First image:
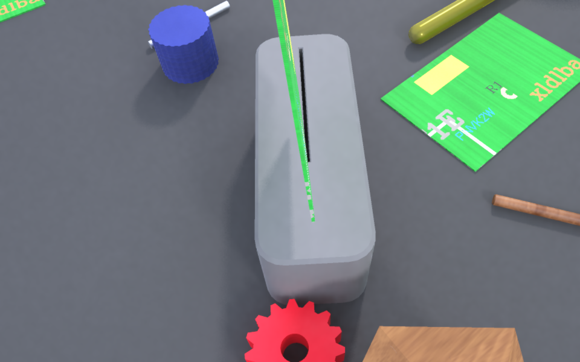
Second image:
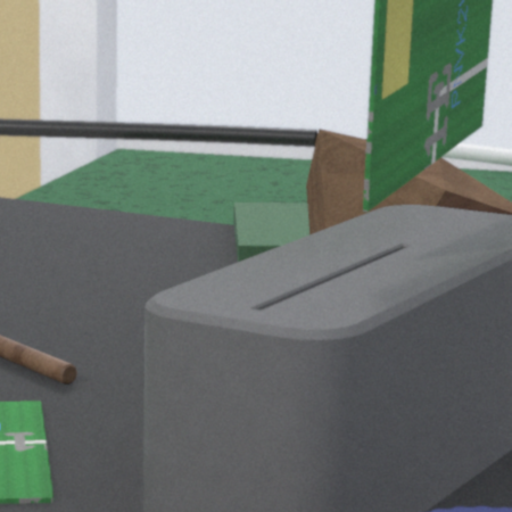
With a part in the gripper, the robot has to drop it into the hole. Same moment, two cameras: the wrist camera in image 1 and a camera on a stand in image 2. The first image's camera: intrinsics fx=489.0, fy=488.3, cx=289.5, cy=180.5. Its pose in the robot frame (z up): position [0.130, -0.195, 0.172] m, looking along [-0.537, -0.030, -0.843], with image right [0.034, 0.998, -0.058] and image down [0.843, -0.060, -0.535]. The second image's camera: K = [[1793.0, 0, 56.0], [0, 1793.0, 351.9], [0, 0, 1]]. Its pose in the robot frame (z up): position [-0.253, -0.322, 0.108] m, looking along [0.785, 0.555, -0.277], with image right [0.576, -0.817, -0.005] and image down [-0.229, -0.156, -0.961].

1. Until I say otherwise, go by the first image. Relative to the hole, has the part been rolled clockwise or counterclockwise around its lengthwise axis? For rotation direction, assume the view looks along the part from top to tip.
counterclockwise
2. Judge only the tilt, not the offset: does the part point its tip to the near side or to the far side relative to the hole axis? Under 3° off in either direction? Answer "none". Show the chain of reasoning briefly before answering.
Tip at x=304, y=150
30 mm back along its center line: x=291, y=71
If it were straight, that would be at x=300, y=80
The difference has a component of 10.9 px to the far side
At about 2.85 px/mm, that's 10.9 / 2.85 = 3.8 mm
Its top leans asin(3.8 / 30) = 7° that way, so its tip points to the near side
=> near side
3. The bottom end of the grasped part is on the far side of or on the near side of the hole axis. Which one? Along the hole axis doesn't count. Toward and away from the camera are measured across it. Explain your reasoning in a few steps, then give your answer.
The first image: tip at x=304, y=150, hole at x=304, y=100
The second image: tip at x=426, y=167, hole at x=336, y=274
Let g be the gap along the axis, d the offset away from the first image's camera, and s the offset to the right in the first image
s ≈ -0.6 mm
In the first image it looks -15.2 mm out along the axis: 0.67 g + 0.75 d = -15.2
In the second image it looks 19.5 mm out along the axis: 0.97 g - 0.21 d + 0.1 s = 19.5
Solving: g = 13.2 mm, d = -32.1 mm
=> near side
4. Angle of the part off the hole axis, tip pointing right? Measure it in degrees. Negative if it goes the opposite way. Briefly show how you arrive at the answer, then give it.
Tip at x=304, y=150
30 mm back along its center line: x=291, y=71
If it were straight, that would be at x=300, y=80
The difference has a component of 8.7 px left
At about 3.91 px/mm, that's 8.7 / 3.91 = 2.2 mm
Its top leans asin(2.2 / 30) = 4° that way, so its tip points right
=> 4
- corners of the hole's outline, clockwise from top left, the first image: x=299, y=49, x=302, y=49, x=309, y=158, x=305, y=159
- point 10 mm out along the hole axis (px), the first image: x=303, y=80
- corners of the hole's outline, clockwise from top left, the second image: x=255, y=306, x=400, y=245, x=407, y=246, x=263, y=308
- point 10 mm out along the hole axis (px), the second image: x=338, y=215
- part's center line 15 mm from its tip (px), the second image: x=432, y=85
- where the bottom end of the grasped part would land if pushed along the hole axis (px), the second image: x=422, y=240
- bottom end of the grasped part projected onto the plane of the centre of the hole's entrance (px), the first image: x=306, y=174
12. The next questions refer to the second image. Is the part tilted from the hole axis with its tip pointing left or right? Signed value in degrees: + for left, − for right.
1
